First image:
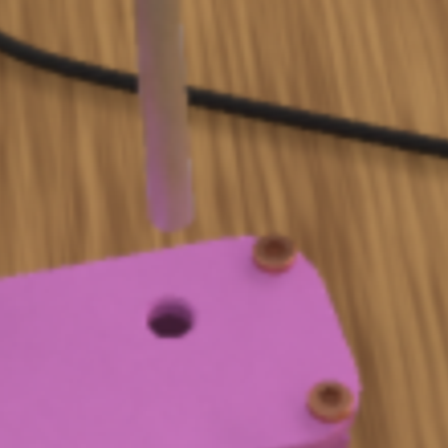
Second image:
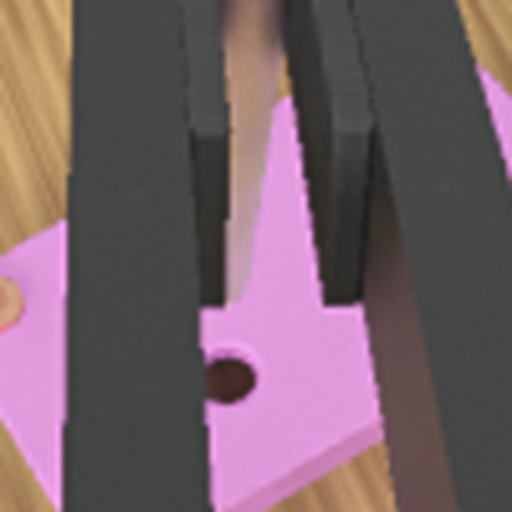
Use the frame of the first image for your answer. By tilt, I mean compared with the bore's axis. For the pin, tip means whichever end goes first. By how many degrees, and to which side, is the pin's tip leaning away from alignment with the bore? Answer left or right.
4 degrees, right

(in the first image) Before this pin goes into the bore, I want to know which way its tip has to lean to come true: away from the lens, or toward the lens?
Away from the lens

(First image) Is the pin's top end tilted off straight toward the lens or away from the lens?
Away from the lens, 3 degrees.

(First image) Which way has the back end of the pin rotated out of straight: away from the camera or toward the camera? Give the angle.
Away from the camera, 3°
